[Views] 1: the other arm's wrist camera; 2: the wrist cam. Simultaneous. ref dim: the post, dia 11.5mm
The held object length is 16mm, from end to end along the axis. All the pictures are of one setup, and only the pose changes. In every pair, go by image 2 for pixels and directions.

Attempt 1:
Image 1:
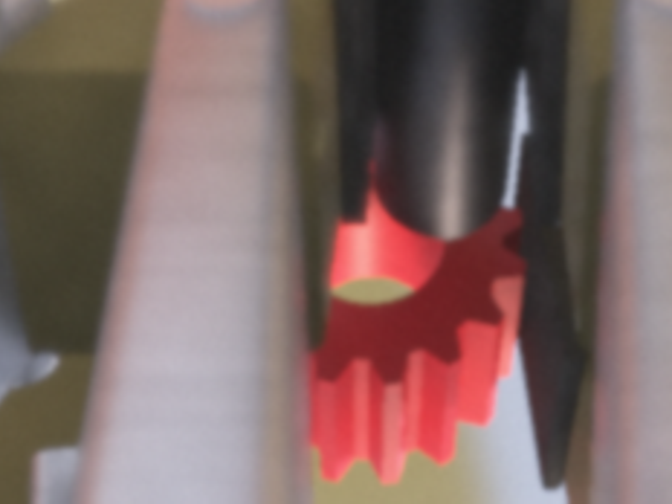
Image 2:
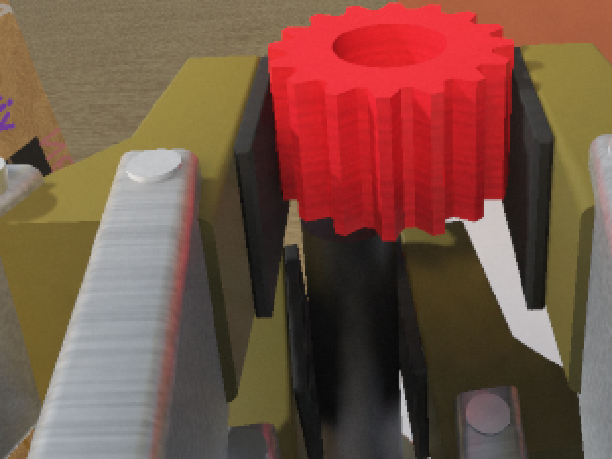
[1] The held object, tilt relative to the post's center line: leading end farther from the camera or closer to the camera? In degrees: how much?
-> 0°

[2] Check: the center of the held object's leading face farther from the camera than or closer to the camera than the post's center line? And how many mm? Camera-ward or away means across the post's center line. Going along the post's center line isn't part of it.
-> 1 mm closer
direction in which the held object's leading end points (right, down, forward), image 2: [0.04, 0.91, 0.40]
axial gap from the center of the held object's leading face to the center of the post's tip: 6 mm

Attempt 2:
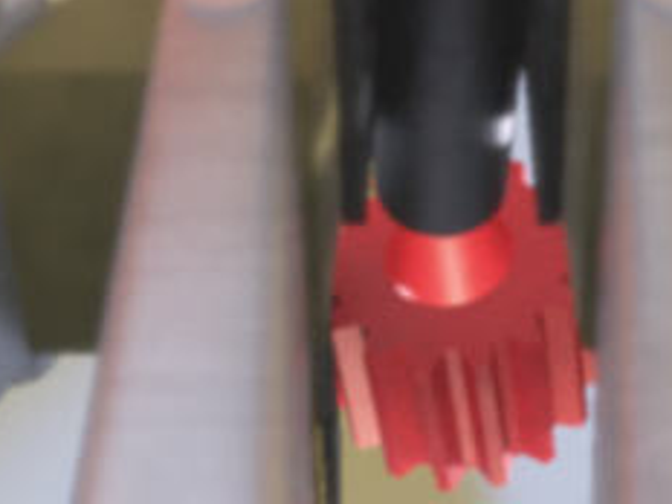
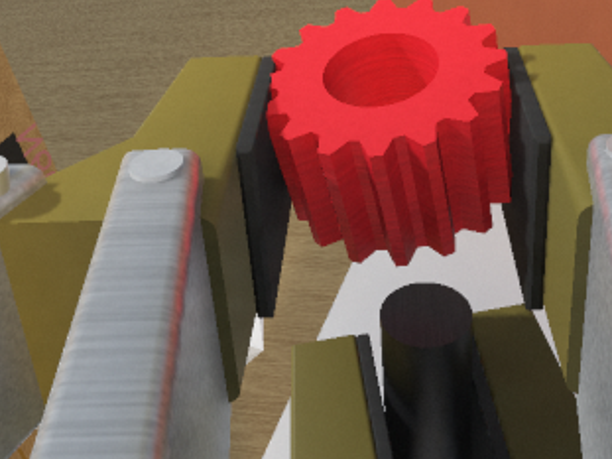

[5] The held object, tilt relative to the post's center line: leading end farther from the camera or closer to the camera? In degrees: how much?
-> 12° farther

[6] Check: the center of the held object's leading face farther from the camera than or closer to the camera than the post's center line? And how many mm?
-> 4 mm farther
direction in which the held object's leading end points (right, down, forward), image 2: [0.18, 0.78, 0.60]
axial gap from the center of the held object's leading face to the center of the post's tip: 17 mm

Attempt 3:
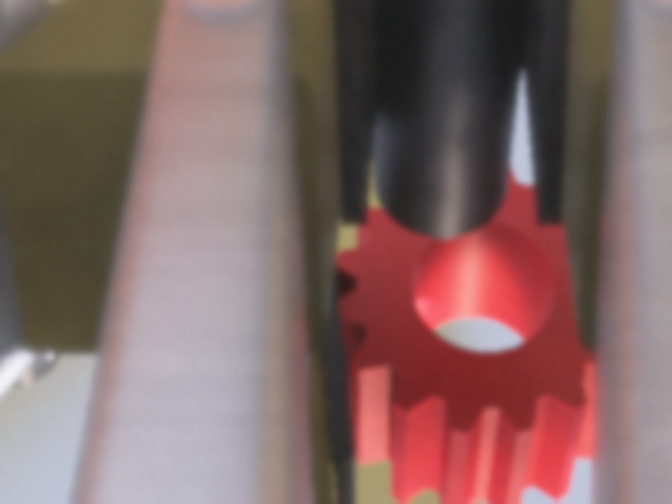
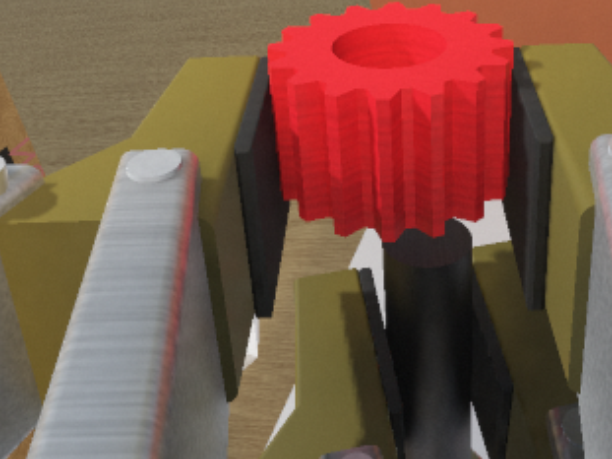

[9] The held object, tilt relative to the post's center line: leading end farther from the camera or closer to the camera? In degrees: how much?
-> 0°

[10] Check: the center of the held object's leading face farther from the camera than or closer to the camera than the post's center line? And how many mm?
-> 3 mm closer
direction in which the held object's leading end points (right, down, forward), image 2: [0.05, 0.91, 0.41]
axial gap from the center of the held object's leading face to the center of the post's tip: 12 mm

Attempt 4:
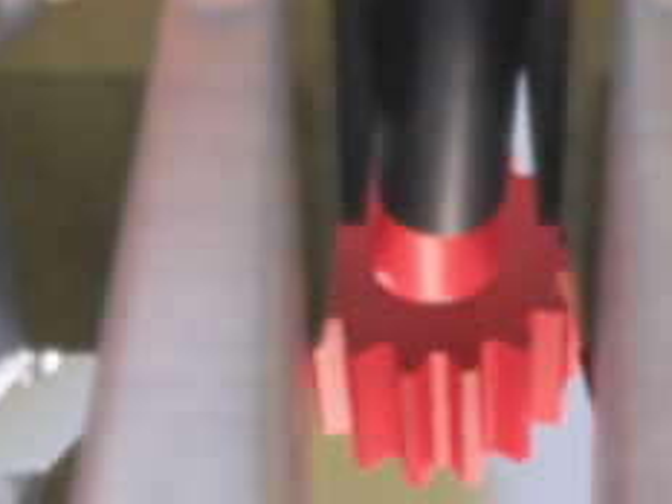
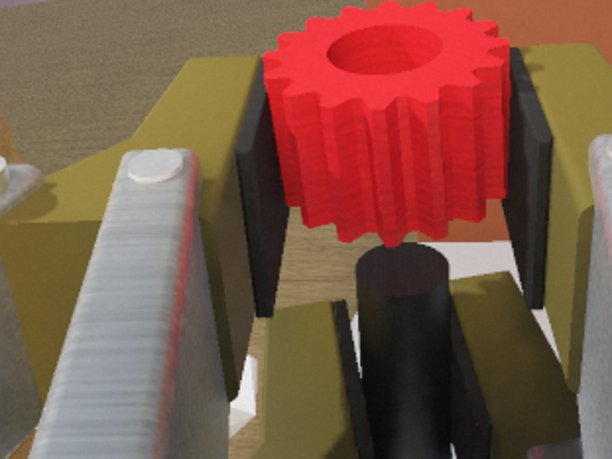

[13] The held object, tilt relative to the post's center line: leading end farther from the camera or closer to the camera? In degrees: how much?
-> 6° farther

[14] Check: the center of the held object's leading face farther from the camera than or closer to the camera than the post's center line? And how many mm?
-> 2 mm farther
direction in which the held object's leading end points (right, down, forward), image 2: [0.09, 0.89, 0.44]
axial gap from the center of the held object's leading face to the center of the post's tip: 12 mm
